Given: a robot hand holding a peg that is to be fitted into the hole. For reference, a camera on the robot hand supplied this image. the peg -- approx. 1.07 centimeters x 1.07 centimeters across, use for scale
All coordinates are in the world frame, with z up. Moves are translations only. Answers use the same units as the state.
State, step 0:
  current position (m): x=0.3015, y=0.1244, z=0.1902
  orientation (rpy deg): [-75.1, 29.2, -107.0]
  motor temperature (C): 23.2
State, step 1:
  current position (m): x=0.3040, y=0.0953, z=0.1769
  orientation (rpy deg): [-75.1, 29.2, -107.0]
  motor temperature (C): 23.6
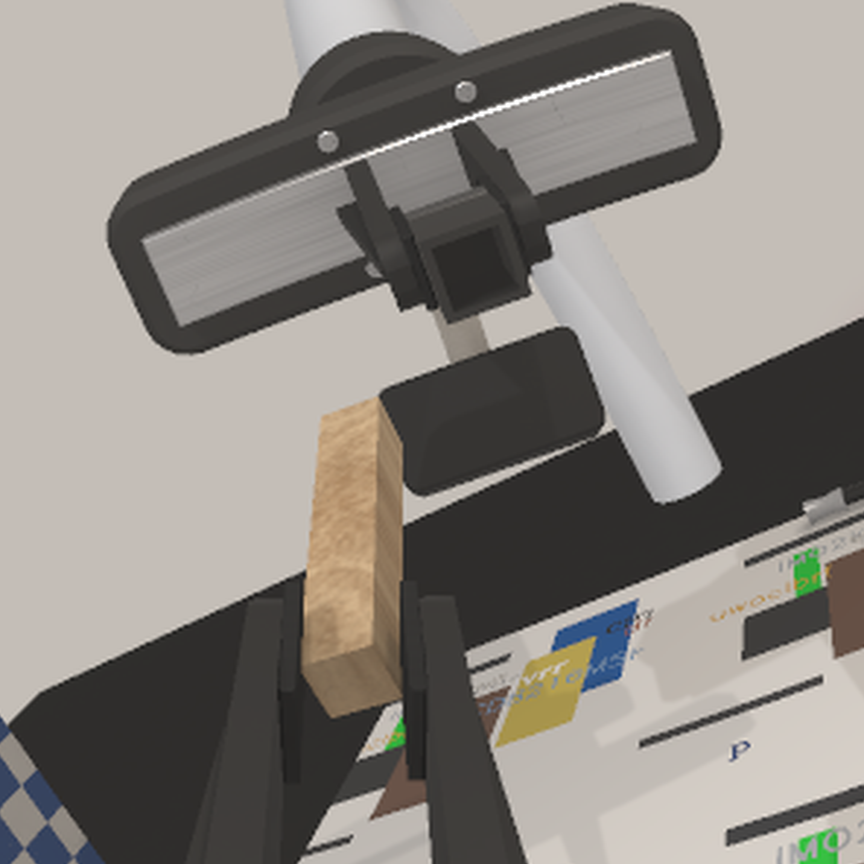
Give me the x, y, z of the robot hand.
x=0.3040, y=0.0953, z=0.1769
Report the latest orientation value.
[-75.1, 29.2, -107.0]
